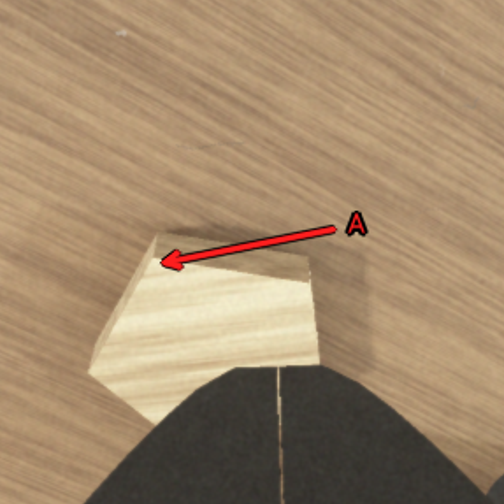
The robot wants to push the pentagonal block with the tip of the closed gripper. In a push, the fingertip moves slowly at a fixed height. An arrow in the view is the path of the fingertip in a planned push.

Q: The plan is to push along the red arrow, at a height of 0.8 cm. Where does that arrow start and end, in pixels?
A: From (333, 229) to (164, 262)

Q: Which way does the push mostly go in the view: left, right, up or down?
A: left

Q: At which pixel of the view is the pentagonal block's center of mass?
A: (215, 344)

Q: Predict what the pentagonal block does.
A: It slides, and turns counterclockwise by about 15° (seen from above).
